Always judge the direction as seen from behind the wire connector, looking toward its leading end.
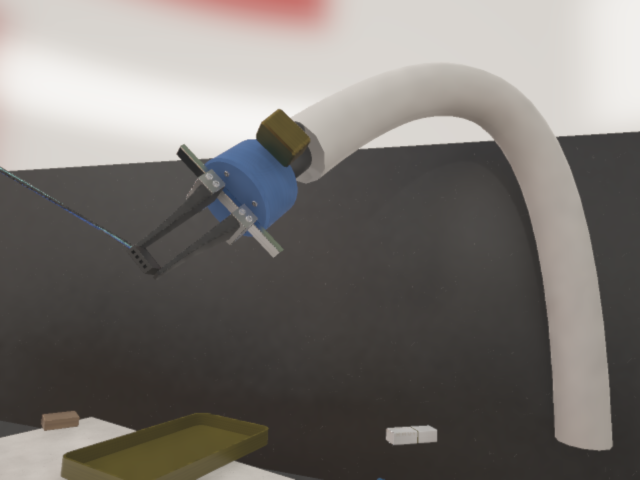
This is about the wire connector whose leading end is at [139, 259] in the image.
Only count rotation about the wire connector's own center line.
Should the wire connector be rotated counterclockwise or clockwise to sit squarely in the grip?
clockwise
